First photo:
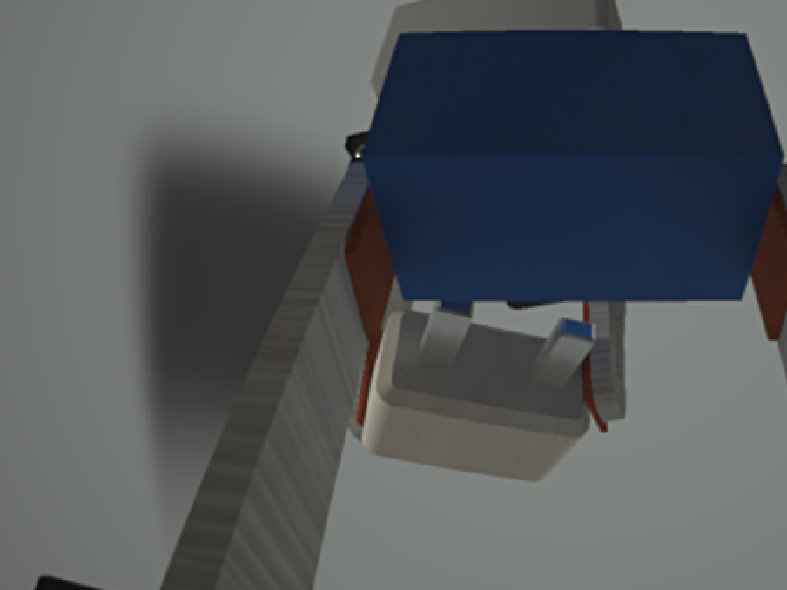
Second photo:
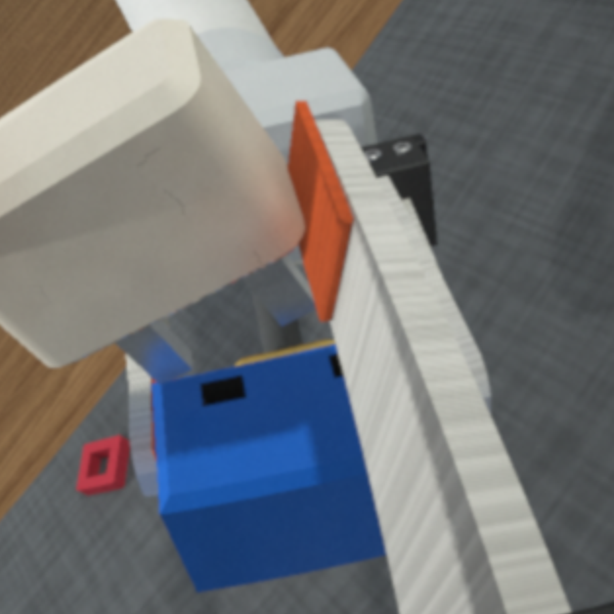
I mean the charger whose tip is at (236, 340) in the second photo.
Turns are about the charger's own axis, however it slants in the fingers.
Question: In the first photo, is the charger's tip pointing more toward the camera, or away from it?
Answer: toward
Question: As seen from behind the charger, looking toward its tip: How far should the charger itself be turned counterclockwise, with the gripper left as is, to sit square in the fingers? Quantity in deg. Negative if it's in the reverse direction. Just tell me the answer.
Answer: 0
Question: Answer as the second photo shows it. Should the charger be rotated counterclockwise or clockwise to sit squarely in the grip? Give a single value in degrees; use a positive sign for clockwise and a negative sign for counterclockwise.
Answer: 0
